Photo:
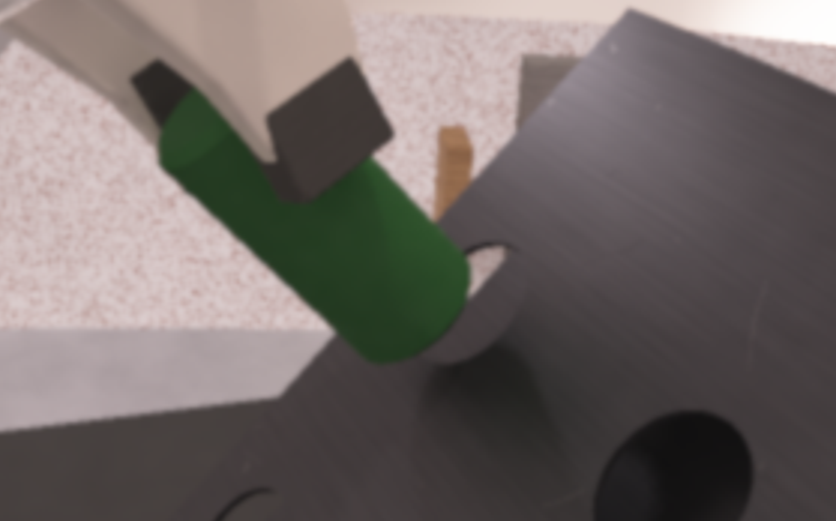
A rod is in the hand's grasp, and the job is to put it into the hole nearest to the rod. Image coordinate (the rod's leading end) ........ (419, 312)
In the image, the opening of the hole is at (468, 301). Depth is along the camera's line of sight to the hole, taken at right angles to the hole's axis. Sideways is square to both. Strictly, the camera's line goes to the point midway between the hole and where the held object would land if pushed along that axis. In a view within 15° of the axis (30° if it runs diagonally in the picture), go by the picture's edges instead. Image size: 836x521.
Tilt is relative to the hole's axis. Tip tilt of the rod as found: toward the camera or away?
As found, the tip is tilted 6° toward the camera.
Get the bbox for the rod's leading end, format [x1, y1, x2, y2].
[371, 264, 469, 361]
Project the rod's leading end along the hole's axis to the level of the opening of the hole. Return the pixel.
(446, 334)
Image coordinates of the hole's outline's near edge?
(503, 331)
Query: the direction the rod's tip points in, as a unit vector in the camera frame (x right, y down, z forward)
[0.63, 0.58, 0.51]
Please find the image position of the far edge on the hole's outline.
(435, 274)
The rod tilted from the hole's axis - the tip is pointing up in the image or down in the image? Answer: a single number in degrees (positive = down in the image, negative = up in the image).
4
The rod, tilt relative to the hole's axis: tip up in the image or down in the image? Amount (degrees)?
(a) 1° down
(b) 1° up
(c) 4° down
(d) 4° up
c
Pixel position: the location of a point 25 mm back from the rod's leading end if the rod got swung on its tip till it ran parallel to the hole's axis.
(330, 236)
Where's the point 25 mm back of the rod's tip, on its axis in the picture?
(332, 224)
